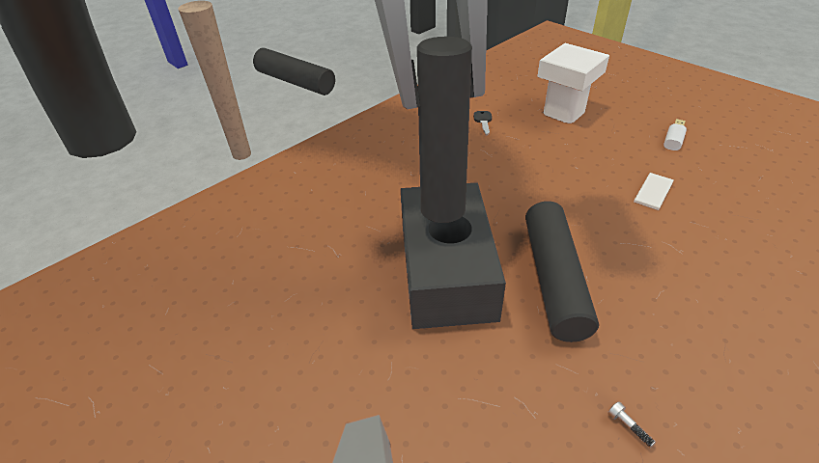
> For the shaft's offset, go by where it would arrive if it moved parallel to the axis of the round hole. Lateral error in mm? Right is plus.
-5 mm
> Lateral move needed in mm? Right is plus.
5 mm
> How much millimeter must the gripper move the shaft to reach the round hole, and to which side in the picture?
5 mm to the right
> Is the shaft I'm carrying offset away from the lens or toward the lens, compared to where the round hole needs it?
It's offset toward the lens.
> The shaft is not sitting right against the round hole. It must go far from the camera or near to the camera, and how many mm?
Far from the camera, by 2 mm.
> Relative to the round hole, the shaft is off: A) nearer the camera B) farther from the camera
A
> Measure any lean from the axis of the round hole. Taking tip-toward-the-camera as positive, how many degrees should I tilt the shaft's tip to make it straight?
-6.0 degrees
